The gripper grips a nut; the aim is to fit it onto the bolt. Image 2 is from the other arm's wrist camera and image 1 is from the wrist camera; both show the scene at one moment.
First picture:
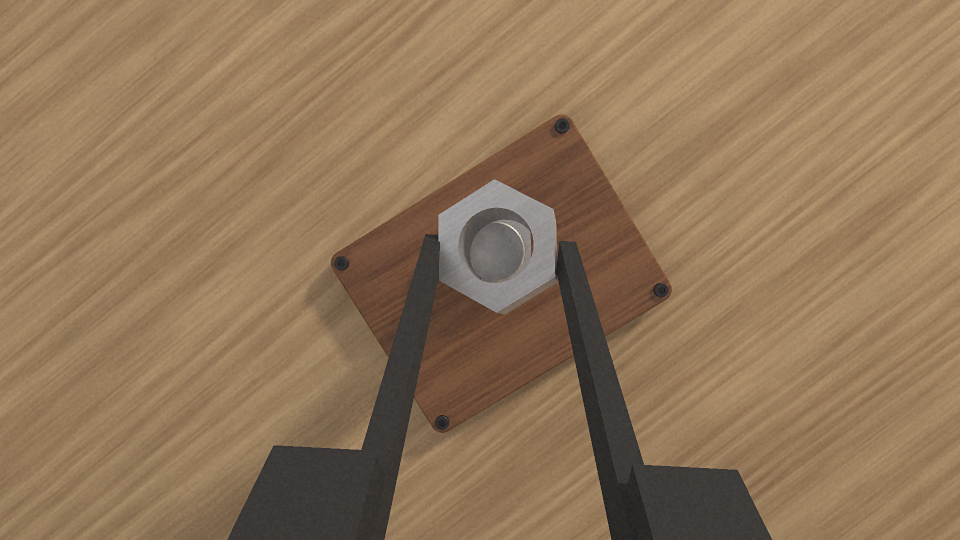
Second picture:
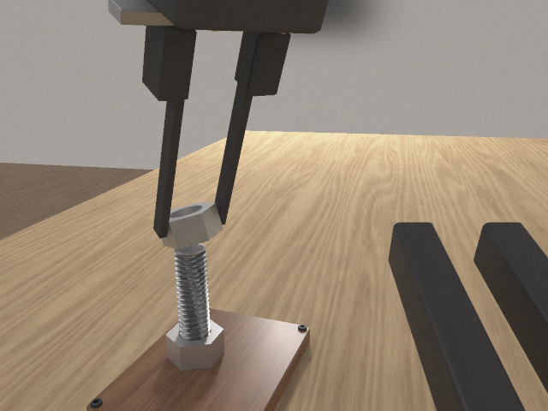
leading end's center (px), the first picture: [503, 253]
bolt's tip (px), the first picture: [494, 251]
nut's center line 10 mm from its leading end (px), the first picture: [499, 248]
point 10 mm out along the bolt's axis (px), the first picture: [495, 252]
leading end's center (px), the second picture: [193, 237]
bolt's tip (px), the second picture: [189, 247]
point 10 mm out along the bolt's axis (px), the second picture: [188, 231]
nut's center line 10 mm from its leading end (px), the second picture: [188, 222]
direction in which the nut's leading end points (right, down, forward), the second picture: [0.24, 0.94, 0.25]
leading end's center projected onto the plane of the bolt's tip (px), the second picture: [194, 246]
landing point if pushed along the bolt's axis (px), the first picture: [503, 253]
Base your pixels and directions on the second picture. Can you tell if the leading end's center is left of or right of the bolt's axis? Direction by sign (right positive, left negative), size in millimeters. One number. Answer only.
+3
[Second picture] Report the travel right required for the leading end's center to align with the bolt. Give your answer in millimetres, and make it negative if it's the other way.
-3
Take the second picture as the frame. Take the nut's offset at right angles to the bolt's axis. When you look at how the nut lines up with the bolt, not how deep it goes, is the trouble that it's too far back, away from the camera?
Yes
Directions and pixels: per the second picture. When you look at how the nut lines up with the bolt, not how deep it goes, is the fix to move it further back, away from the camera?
No
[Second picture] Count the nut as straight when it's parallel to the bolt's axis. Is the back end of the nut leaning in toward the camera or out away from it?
away
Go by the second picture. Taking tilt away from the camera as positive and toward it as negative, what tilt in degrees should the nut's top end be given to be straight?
-4°
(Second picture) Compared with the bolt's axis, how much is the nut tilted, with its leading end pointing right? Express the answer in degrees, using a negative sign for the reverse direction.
+13
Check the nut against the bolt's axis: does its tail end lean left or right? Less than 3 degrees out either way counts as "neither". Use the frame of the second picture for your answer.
left
